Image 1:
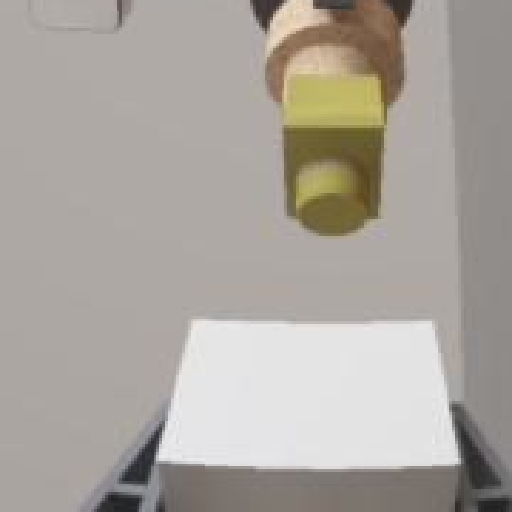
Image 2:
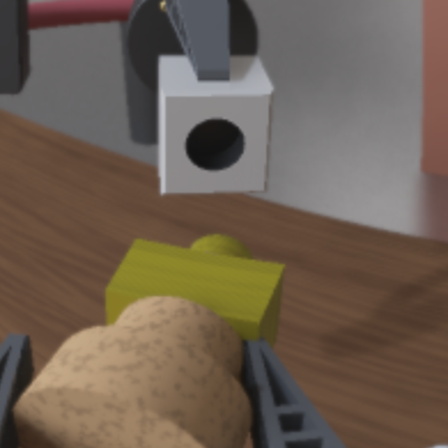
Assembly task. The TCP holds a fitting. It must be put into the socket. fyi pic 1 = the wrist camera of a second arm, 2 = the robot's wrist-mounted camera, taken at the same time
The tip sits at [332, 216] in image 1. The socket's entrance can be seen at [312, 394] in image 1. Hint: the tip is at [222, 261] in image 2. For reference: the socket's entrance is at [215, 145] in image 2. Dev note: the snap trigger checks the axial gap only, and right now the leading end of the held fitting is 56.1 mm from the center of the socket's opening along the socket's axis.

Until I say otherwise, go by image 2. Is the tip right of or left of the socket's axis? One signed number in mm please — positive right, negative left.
-4
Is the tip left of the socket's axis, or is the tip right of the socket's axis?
left
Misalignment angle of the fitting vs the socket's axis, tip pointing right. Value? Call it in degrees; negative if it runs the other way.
21
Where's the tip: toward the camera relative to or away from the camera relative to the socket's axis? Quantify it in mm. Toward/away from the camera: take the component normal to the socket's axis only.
3 mm away
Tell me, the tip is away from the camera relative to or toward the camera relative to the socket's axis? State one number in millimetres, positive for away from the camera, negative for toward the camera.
3
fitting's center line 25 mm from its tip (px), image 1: [333, 136]
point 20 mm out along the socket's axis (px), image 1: [314, 324]
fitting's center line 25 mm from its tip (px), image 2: [188, 327]
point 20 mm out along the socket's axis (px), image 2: [221, 176]
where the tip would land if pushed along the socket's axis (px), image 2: [204, 155]
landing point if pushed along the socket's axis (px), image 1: [333, 380]
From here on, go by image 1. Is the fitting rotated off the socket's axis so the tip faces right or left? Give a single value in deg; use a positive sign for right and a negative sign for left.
-1
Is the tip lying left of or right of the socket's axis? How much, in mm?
3 mm right
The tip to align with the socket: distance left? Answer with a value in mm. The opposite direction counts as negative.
3
